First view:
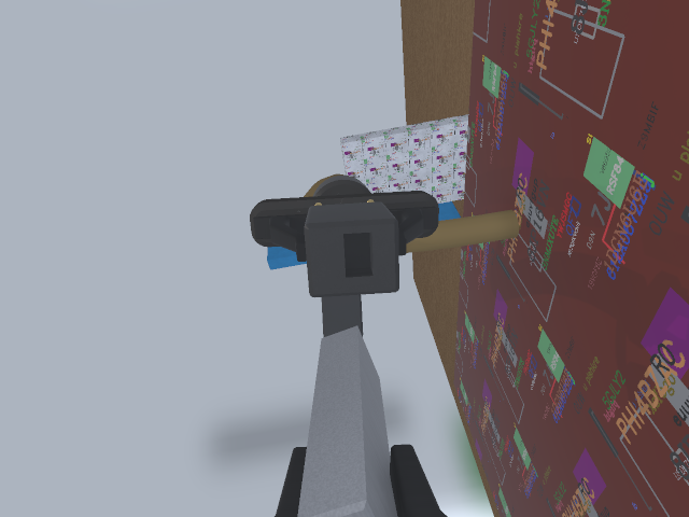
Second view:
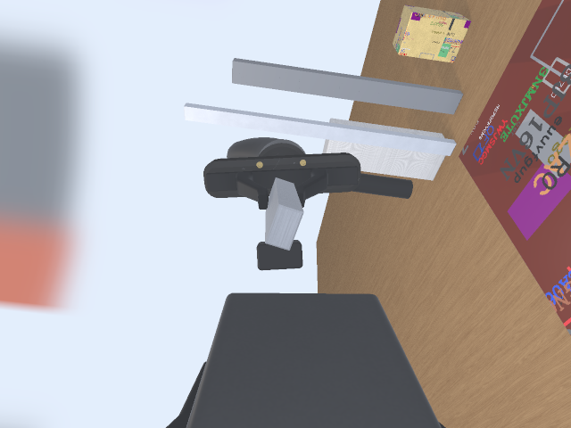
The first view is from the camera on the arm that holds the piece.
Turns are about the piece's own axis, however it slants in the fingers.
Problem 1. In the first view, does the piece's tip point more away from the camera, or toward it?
away

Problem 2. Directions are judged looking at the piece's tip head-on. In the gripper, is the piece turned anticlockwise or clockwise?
clockwise
